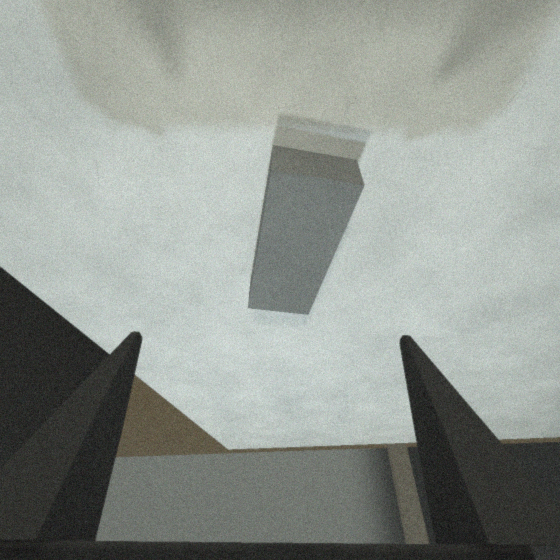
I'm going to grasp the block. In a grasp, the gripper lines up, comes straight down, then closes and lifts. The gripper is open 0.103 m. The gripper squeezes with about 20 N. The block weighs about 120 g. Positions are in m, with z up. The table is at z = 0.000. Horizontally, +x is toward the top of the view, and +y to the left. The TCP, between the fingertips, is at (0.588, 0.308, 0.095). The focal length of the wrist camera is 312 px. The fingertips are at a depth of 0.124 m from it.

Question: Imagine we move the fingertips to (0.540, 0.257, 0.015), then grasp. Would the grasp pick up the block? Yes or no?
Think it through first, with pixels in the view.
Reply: Open fingertips: (276, 268) and (427, 270)
Their height above the table: 0.015 m
Way in: a finger hits the block at (276, 280).
Answer: No
